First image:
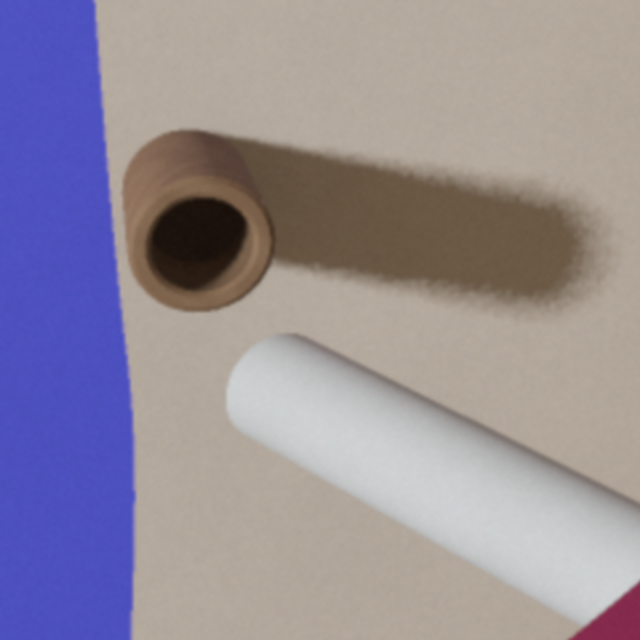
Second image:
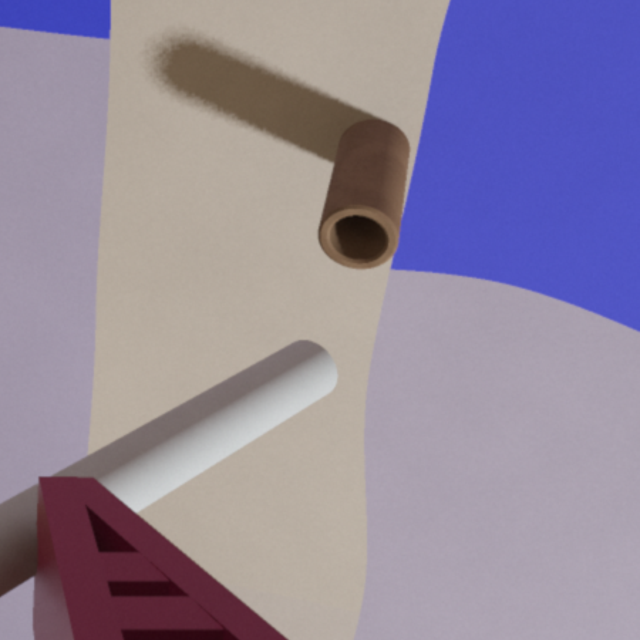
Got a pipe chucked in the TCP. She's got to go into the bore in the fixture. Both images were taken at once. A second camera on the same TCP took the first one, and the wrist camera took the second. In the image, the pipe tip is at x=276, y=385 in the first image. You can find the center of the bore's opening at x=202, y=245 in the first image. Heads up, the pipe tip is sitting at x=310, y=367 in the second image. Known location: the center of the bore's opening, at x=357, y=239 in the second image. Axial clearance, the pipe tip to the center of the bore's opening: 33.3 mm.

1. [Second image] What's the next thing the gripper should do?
Swing the pipe's rear end 26 degrees to the right and 9 degrees further from the camera, pivoting on its tip. Shift the pipe 0.24 cm to the right and 0.27 cm further from the camera. Then guide it straight in.
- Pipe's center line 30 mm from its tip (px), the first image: x=596, y=555
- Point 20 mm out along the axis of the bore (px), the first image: x=217, y=301
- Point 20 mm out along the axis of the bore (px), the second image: x=341, y=323
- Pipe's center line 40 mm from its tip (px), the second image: x=66, y=510
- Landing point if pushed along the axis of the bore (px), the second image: x=341, y=218
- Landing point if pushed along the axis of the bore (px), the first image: x=240, y=277
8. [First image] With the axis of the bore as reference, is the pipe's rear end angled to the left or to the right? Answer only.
Right
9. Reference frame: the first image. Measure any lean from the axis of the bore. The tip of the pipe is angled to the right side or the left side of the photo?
It is angled to the left side.
